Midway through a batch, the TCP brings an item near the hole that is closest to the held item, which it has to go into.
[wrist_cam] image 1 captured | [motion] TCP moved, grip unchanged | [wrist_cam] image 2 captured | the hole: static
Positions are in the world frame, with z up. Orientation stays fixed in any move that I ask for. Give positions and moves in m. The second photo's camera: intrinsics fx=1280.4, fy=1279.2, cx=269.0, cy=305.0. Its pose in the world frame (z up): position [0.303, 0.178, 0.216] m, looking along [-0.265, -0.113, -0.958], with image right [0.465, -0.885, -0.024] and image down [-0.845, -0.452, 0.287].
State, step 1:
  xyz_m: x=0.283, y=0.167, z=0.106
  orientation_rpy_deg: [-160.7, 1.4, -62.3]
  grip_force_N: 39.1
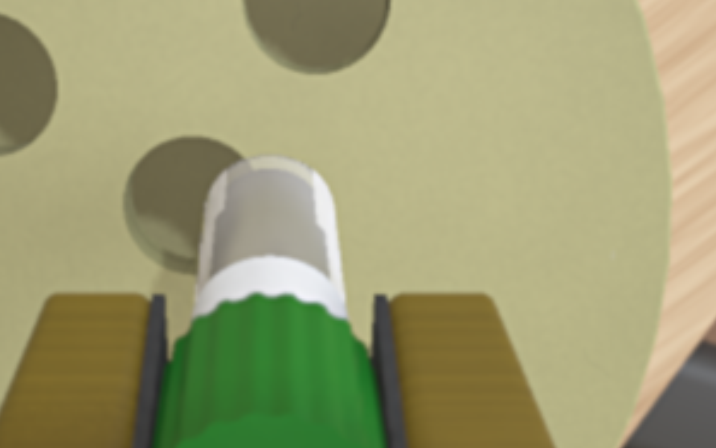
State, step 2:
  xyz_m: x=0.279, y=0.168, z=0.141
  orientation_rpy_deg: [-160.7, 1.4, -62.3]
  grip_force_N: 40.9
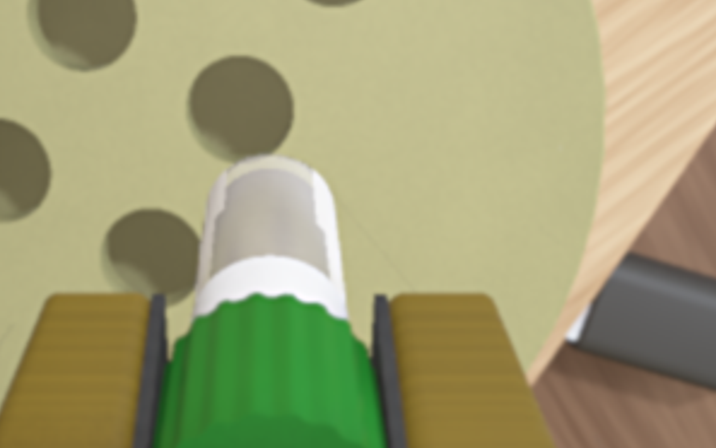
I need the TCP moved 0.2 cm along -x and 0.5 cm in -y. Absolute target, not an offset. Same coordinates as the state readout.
x=0.277, y=0.163, z=0.141
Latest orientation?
[-160.7, 1.4, -62.3]
